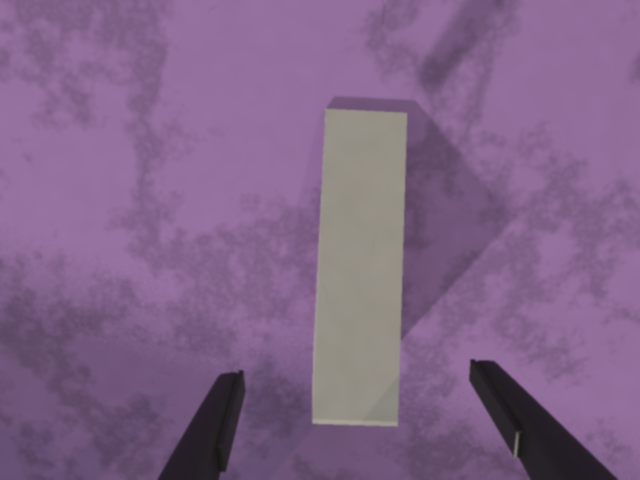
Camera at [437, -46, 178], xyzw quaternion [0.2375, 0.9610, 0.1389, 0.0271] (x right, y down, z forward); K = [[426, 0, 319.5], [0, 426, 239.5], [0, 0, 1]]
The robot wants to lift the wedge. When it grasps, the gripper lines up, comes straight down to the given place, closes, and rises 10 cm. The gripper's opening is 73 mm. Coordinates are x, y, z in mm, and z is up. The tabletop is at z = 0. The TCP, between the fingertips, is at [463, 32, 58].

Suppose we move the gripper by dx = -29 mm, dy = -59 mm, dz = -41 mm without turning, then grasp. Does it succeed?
No.
